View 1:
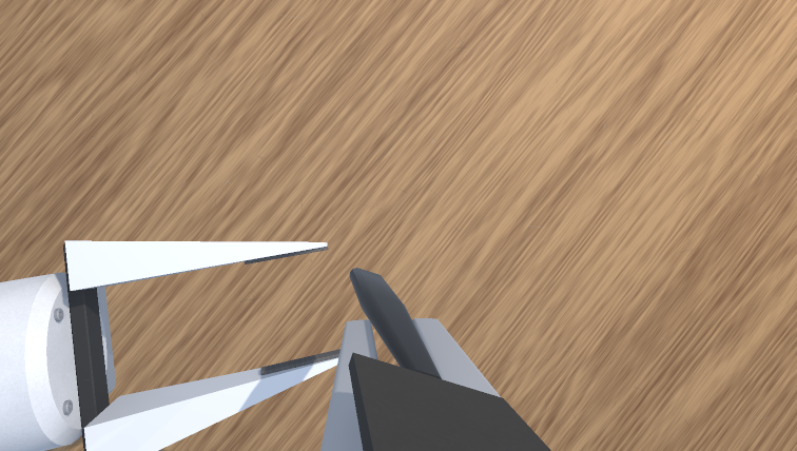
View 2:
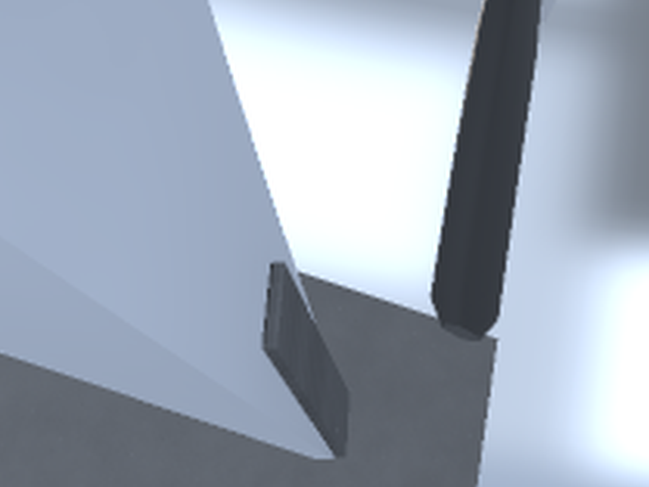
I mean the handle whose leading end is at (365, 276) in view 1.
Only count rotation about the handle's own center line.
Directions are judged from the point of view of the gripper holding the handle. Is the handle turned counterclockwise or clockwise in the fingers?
Clockwise
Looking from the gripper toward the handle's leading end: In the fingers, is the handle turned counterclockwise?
No
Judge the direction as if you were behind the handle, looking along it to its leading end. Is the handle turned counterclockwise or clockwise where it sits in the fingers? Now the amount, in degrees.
Clockwise, 19 degrees
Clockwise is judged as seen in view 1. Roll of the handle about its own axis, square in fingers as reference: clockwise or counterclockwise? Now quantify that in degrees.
Clockwise, 19 degrees
